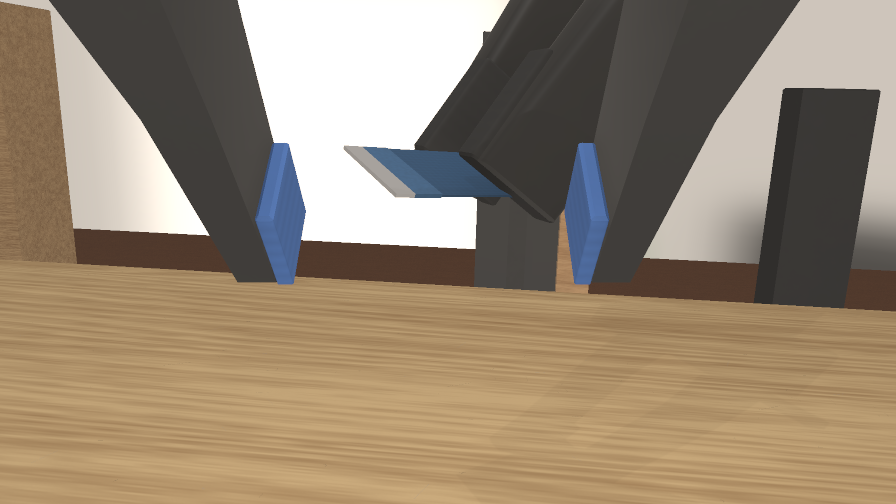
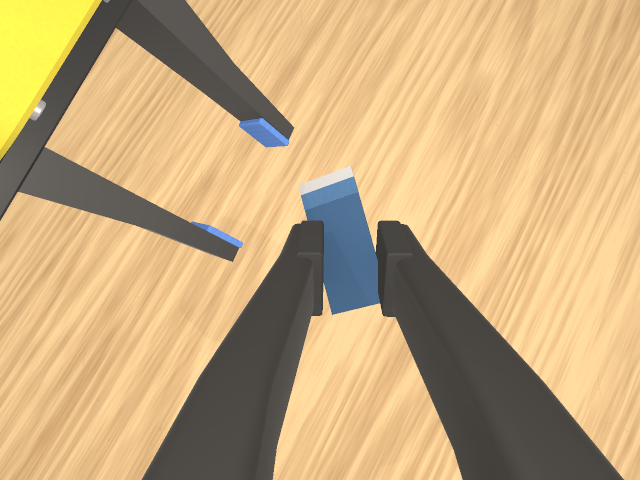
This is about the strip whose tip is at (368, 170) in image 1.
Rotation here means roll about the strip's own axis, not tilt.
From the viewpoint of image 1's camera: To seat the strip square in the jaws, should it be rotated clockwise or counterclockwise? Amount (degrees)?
Counterclockwise, 19 deg
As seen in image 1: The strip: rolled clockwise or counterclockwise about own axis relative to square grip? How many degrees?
Clockwise, 19 deg
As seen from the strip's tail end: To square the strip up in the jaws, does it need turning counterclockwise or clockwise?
Clockwise
